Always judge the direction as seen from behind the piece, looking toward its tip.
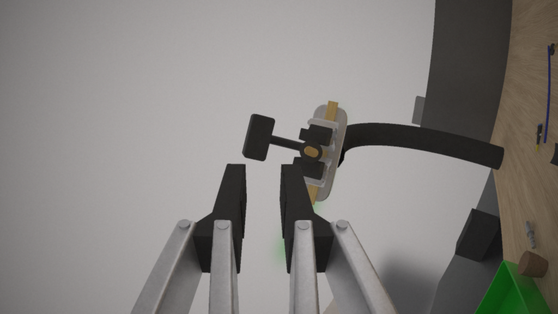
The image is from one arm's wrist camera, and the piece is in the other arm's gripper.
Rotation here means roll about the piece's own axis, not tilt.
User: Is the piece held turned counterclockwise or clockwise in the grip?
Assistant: Counterclockwise
